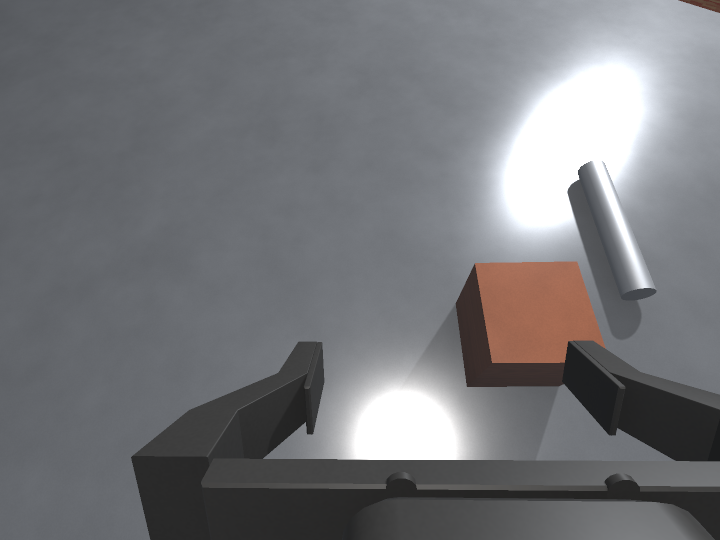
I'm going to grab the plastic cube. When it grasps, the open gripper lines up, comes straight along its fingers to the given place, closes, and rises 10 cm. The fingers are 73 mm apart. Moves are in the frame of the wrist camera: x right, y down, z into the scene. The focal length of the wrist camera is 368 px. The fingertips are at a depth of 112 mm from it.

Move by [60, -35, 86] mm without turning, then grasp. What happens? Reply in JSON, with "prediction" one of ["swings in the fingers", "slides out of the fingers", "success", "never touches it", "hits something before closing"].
{"prediction": "never touches it"}

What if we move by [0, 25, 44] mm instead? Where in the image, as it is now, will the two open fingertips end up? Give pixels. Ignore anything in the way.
[333, 395] and [506, 395]

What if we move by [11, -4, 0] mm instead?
[357, 349] and [599, 348]
